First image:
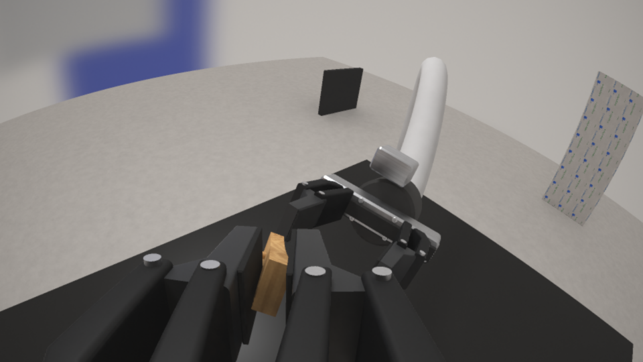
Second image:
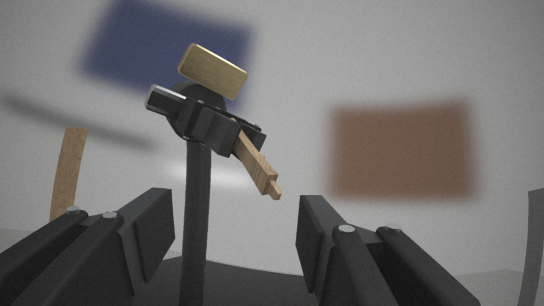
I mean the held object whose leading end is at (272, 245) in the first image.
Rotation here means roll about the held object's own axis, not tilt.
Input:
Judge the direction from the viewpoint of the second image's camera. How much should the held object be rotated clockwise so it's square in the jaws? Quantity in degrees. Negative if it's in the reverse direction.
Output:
18.3
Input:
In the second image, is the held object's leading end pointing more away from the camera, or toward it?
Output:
Toward
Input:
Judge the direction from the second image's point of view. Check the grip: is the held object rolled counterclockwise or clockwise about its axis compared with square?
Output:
Counterclockwise
